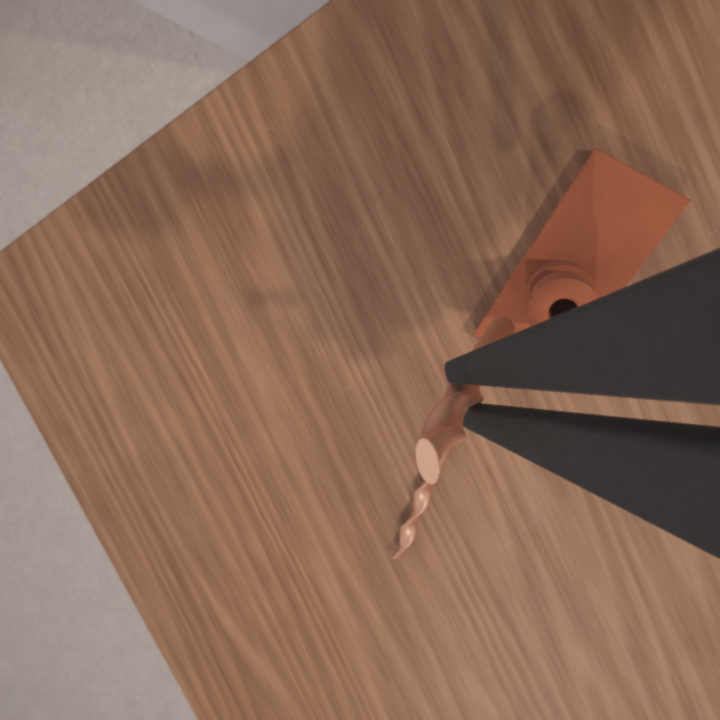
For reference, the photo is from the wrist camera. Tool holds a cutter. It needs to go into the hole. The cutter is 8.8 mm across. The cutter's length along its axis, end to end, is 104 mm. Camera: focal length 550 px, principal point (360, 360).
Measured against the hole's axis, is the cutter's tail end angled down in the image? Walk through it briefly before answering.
Leading end at (502, 328)
50 mm back along its center line: (478, 371)
If it were straight, that would be at (487, 365)
The difference has a component of 7.0 px down in the image
At about 3.68 px/mm, that's 7.0 / 3.68 = 1.9 mm
Its tail end leans asin(1.9 / 50) = 2° that way, so its leading end points up in the image
Final answer: yes

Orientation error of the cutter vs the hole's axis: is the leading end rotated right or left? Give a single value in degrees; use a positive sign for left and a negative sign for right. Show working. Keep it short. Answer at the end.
Leading end at (502, 328)
50 mm back along its center line: (478, 371)
If it were straight, that would be at (487, 365)
The difference has a component of 9.1 px left
At about 3.9 px/mm, that's 9.1 / 3.9 = 2.3 mm
Its tail end leans asin(2.3 / 50) = 3° that way, so its leading end points right
Final answer: -3

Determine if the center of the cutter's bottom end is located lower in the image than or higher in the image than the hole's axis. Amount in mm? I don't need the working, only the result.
lower, 6.5 mm
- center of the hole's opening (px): (563, 313)
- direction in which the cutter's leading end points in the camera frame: [0.36, -0.27, 0.89]
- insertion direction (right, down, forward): [0.31, -0.24, 0.92]

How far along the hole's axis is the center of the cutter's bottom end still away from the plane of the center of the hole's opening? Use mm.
Hard to tell when looking along the axis: probably 0 to 13 mm. A look from the side would settle it.
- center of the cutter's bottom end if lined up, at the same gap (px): (563, 313)
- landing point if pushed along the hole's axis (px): (502, 328)
